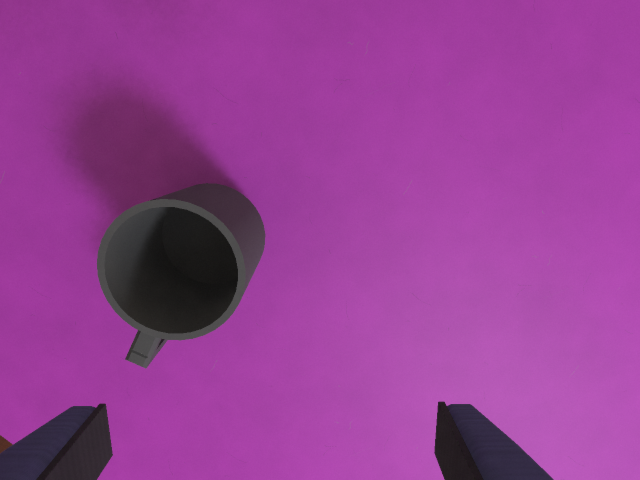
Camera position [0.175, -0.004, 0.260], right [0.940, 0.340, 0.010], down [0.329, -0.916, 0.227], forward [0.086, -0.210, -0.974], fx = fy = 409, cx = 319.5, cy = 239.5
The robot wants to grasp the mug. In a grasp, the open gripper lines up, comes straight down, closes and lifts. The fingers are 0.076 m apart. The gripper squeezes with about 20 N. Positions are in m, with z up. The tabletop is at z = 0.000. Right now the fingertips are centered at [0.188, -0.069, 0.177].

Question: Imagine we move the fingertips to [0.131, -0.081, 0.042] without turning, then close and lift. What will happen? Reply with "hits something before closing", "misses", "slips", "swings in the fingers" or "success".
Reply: success
